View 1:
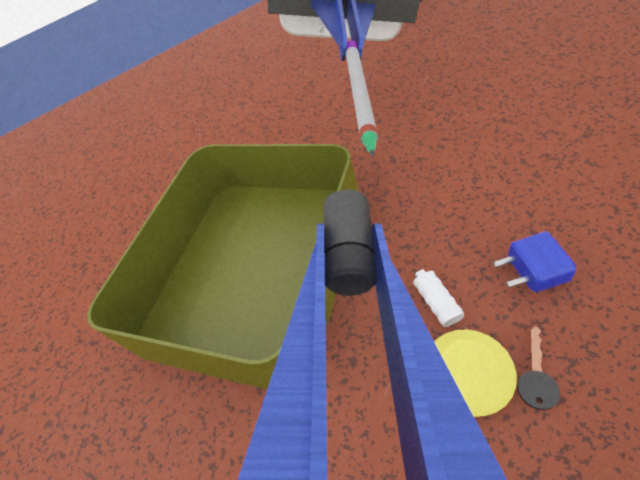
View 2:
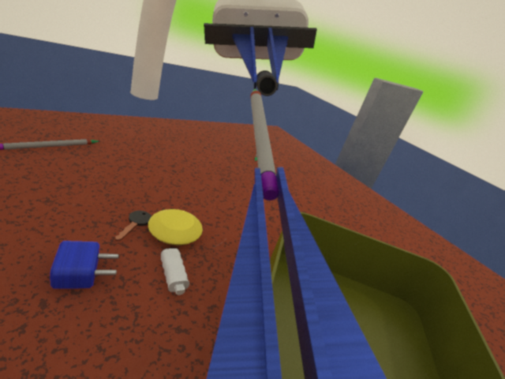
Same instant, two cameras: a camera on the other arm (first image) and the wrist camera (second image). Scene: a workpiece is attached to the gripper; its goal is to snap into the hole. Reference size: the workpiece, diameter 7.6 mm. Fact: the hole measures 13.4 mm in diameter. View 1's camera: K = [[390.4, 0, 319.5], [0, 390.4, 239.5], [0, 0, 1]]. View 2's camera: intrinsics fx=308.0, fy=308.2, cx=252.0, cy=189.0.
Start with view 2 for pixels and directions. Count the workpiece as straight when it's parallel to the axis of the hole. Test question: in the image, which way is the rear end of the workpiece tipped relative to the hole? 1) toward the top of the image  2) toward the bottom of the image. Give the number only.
2
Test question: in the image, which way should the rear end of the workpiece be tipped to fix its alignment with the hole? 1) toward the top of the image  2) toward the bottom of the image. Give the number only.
1
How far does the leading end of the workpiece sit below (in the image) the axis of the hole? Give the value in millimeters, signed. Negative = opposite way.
-1.7
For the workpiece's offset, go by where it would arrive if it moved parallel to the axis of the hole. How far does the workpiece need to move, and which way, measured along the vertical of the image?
1.7 mm toward the bottom
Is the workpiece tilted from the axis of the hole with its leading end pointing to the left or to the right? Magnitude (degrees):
0°
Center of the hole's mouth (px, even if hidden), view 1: (346, 204)
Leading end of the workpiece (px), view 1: (372, 156)
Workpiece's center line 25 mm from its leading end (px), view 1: (366, 126)
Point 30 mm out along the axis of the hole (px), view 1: (343, 150)
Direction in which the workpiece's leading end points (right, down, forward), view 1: [0.01, 0.70, -0.71]
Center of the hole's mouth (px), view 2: (267, 85)
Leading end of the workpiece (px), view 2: (254, 88)
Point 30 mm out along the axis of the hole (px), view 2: (270, 92)
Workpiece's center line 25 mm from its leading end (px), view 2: (256, 101)
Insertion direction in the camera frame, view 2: [-0.04, -0.46, 0.89]
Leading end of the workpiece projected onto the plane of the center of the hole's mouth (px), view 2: (253, 83)
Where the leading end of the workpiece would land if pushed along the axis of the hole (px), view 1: (378, 202)
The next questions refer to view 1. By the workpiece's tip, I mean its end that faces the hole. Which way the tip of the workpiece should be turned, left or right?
It should be turned to the left.
